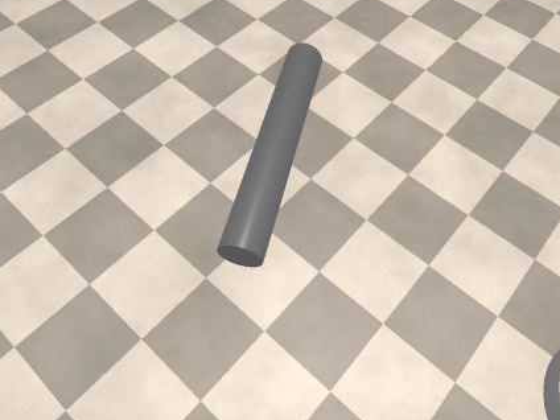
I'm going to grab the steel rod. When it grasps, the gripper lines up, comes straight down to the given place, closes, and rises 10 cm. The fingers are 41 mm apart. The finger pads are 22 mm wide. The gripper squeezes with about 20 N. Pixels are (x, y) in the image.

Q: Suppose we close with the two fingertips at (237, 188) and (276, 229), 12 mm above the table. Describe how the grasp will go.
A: A finger hits the steel rod on the way in.
